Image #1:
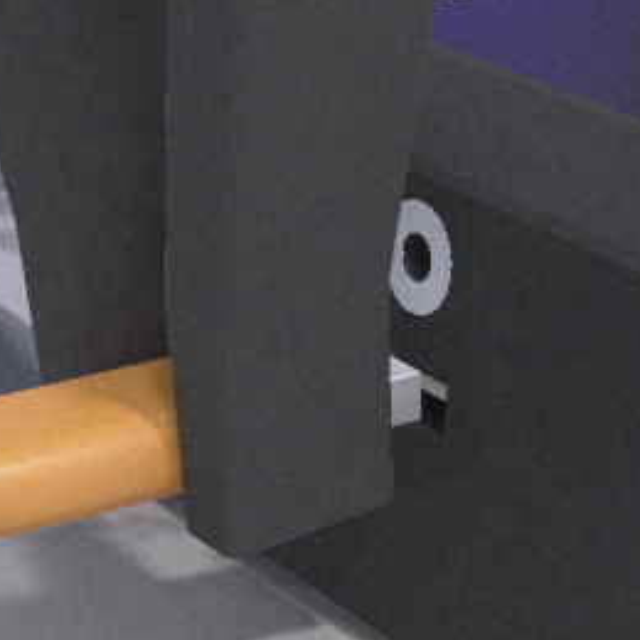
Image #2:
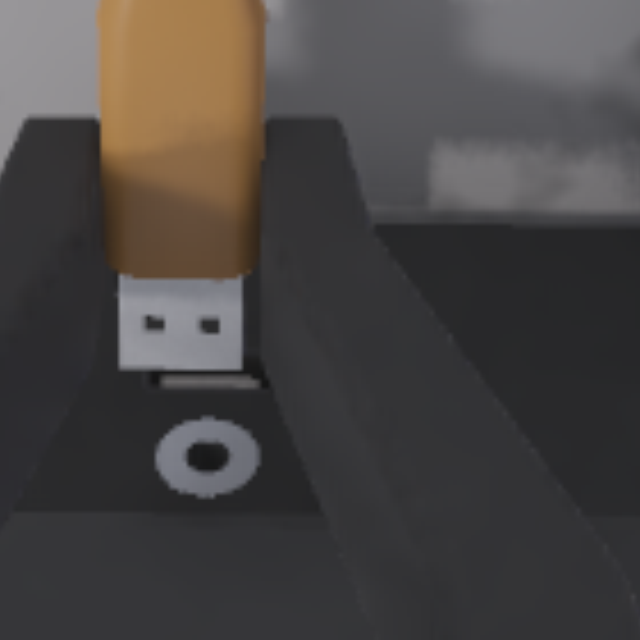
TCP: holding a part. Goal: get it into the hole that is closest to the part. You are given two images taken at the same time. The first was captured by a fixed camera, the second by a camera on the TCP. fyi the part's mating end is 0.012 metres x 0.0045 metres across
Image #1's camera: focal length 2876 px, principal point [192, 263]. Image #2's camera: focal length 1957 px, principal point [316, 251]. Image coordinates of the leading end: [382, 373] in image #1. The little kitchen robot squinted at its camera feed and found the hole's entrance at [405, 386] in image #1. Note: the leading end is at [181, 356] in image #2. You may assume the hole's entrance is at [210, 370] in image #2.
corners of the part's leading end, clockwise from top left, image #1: [343, 327], [422, 371], [422, 421], [343, 375]
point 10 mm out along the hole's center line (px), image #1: [308, 400]
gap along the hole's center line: 5 mm
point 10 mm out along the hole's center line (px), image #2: [209, 297]
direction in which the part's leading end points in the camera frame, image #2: [-0.04, 0.81, 0.58]
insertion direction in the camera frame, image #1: [0.86, -0.10, 0.51]
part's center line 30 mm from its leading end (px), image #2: [181, 93]
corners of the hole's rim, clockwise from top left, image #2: [150, 353], [271, 354], [271, 388], [148, 387]
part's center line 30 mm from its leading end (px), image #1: [68, 449]
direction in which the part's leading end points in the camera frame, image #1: [0.87, -0.19, 0.46]
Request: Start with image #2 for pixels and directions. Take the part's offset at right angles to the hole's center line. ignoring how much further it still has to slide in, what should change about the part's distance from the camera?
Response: make it farther
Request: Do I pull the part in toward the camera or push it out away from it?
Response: Push it out away from the camera, 3 mm.
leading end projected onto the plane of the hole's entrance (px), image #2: [182, 389]
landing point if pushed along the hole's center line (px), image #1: [425, 367]
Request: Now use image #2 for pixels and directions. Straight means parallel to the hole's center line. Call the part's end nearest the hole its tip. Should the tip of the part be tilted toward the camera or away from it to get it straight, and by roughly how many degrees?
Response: Away from the camera, 6°
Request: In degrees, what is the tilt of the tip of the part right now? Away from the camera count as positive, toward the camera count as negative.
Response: -6°
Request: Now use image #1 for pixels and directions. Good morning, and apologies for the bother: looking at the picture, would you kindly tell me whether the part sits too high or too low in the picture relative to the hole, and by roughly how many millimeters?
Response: Too high, by 1 mm
